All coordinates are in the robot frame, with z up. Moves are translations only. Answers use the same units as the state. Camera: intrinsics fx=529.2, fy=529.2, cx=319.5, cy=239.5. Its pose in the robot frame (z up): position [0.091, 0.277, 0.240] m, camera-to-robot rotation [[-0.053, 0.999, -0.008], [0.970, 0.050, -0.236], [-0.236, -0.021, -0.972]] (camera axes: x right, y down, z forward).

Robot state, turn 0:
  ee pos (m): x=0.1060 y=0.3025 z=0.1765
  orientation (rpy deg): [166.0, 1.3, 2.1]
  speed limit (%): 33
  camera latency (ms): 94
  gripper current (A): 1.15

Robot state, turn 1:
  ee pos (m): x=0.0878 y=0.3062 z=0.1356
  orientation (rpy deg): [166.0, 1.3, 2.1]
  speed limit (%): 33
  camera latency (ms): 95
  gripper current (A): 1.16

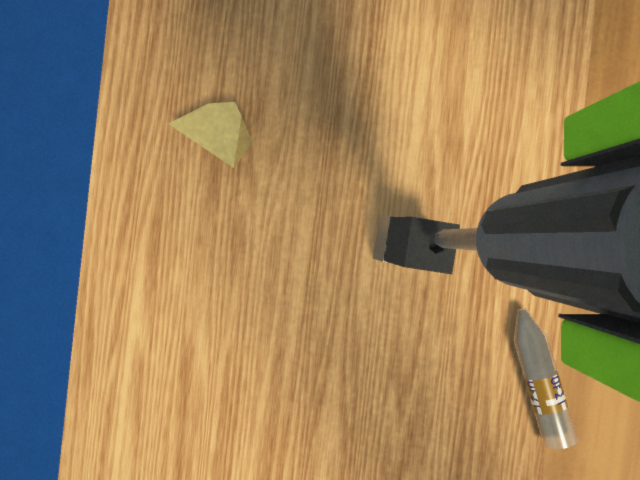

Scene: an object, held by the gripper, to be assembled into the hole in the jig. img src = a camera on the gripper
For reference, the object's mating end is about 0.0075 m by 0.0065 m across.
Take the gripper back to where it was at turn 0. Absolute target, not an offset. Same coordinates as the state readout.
x=0.1060 y=0.3025 z=0.1765

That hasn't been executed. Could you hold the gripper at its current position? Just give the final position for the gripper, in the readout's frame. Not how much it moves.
x=0.0878 y=0.3062 z=0.1356

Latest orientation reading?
[166.0, 1.3, 2.1]
